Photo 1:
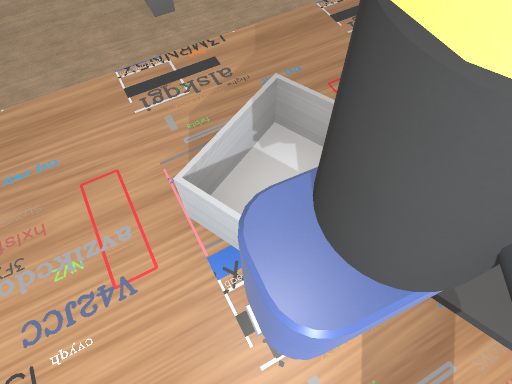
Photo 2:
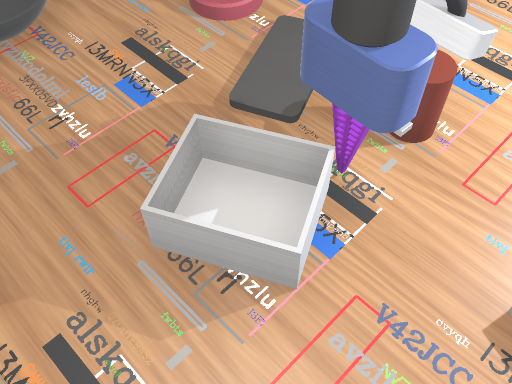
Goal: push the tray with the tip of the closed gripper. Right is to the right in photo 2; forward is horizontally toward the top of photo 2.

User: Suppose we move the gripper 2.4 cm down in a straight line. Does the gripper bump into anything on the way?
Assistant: Yes
